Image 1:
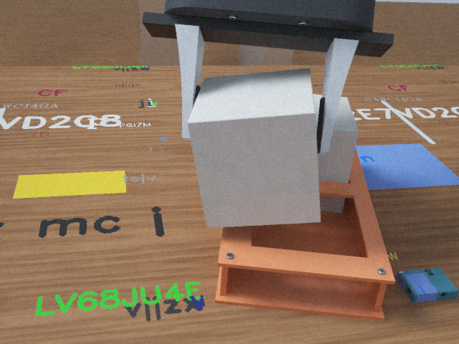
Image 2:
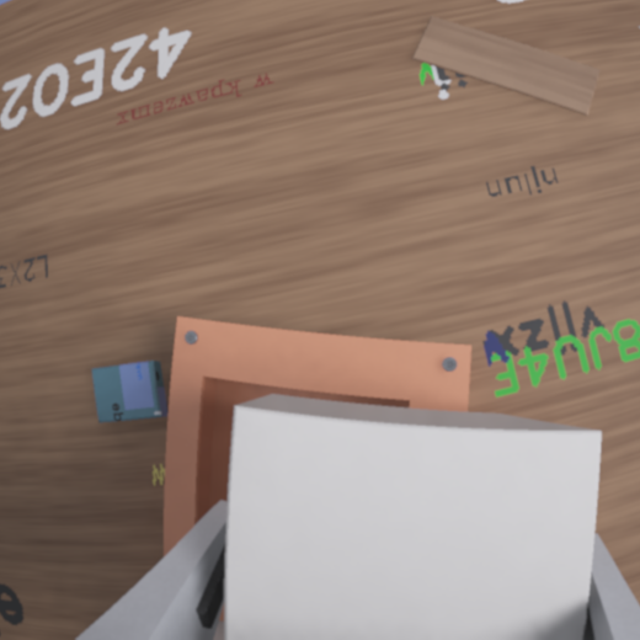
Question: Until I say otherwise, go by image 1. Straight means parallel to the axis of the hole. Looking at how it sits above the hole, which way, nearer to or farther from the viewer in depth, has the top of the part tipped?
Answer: Toward the viewer
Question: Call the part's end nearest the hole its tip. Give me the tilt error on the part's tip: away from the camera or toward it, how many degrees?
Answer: Away from the camera, 2°
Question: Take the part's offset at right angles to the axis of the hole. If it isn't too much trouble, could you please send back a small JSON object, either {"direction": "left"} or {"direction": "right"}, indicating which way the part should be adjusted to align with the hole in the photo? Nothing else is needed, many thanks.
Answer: {"direction": "right"}
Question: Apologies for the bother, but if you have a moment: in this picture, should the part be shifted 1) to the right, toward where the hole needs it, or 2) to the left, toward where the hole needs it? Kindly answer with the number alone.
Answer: 1
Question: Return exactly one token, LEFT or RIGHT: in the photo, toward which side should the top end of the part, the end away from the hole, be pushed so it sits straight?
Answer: RIGHT
